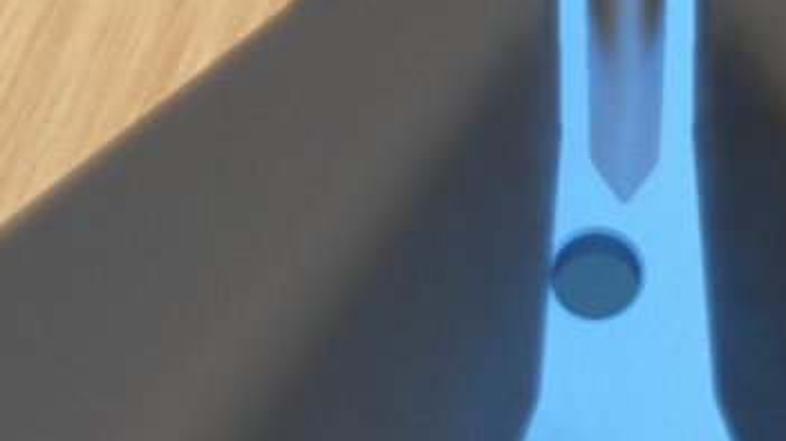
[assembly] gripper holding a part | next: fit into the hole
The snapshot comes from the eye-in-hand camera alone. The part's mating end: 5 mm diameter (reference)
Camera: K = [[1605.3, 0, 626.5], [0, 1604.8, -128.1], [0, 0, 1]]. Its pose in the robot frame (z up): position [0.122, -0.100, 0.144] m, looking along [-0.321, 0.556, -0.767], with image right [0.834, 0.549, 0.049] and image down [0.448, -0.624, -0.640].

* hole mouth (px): [595, 273]
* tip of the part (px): [624, 199]
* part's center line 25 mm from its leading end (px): [626, 15]
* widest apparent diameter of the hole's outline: 91 px
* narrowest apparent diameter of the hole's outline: 86 px
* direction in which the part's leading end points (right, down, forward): [-0.01, 0.62, 0.79]
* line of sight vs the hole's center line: 22 deg
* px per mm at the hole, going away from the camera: 10.9
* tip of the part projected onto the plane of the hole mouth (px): [624, 315]
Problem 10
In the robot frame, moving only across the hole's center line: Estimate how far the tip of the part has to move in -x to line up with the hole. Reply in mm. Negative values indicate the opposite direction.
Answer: 4
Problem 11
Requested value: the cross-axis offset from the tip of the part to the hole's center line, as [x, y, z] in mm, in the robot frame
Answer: [-4.2, 1.7, 0.1]
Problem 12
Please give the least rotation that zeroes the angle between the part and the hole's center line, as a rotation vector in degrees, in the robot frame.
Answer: [2, 1, 0]
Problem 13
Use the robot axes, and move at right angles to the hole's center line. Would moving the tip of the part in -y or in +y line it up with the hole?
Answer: +y
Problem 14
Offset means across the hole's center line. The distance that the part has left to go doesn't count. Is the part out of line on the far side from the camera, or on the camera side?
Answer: On the camera side, 4 mm.
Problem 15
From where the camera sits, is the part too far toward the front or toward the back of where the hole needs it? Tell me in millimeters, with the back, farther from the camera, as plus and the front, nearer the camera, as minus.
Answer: -4 mm
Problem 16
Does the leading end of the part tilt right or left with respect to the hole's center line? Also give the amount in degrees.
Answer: 0 deg
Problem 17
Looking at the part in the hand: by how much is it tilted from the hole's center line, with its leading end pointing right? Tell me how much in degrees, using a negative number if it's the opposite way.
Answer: 0
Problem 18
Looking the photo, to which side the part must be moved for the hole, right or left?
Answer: Left
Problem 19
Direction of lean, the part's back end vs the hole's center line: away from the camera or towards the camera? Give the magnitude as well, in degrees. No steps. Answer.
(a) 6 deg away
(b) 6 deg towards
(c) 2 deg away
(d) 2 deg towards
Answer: c
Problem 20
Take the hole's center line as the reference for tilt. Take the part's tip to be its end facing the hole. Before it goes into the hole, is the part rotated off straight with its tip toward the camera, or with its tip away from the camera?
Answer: It's rotated with its tip toward the camera.
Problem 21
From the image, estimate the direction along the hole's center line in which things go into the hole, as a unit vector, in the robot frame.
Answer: [0.00, 0.09, -1.00]
